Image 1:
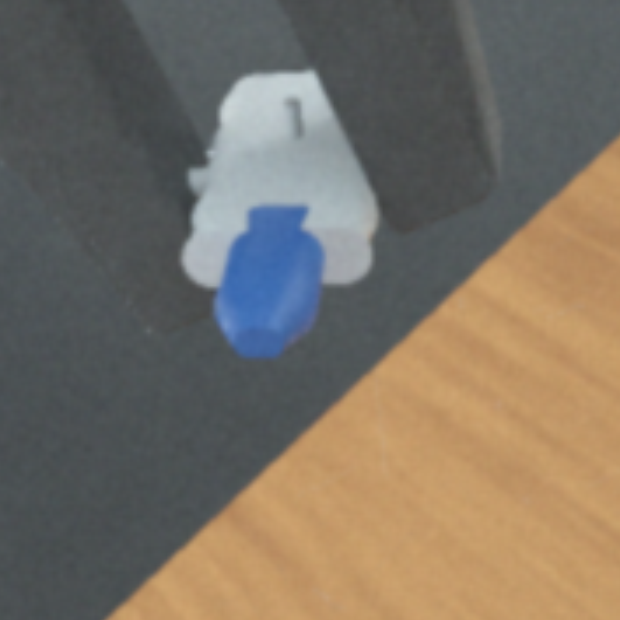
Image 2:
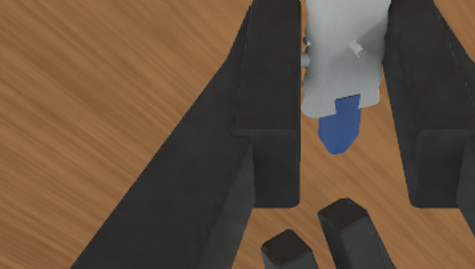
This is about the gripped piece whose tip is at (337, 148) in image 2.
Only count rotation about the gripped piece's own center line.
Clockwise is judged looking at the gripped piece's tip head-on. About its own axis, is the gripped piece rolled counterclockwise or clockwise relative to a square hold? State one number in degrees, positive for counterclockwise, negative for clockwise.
-22
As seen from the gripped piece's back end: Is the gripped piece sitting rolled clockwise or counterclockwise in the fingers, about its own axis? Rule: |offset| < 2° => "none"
counterclockwise
